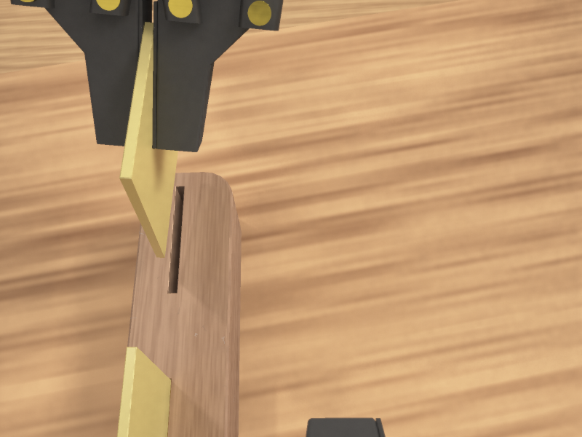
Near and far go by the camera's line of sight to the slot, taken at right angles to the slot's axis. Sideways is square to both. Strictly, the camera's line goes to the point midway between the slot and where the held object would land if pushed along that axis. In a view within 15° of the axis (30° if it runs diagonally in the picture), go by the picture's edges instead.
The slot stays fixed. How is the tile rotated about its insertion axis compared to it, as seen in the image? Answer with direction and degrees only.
clockwise 4 degrees
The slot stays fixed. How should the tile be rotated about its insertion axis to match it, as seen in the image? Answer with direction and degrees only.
counterclockwise 4 degrees
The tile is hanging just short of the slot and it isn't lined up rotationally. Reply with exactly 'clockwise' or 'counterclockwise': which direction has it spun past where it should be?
clockwise
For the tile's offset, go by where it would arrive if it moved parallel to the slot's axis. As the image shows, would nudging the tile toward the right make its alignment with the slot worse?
Yes
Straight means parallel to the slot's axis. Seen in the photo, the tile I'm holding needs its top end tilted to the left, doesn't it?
Yes
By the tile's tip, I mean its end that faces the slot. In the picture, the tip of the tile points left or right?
left
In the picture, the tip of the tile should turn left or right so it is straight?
right
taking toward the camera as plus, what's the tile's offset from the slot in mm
-5.7 mm
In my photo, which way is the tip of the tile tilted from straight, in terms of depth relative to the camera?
Away from the camera
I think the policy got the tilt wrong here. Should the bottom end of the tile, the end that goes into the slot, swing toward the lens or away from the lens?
toward
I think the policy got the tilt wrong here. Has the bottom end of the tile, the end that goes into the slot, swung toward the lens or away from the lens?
away
